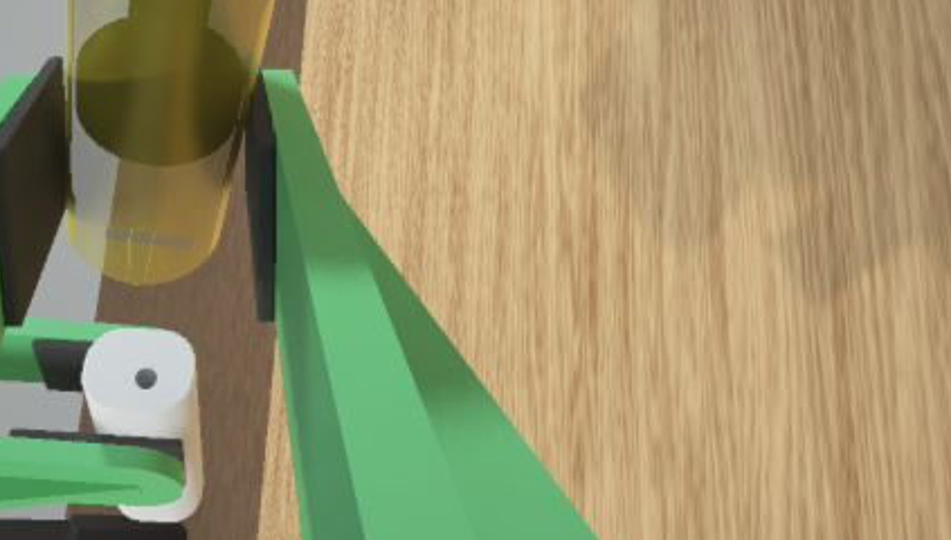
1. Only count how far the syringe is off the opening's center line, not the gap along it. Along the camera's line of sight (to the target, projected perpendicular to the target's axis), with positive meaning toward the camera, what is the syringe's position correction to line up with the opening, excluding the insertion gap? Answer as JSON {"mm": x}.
{"mm": 2.9}
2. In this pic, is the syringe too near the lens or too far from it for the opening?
Too far
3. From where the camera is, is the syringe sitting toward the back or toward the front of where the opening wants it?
back
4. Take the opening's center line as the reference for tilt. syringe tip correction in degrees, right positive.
8
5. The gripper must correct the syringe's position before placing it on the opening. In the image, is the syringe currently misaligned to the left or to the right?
To the right
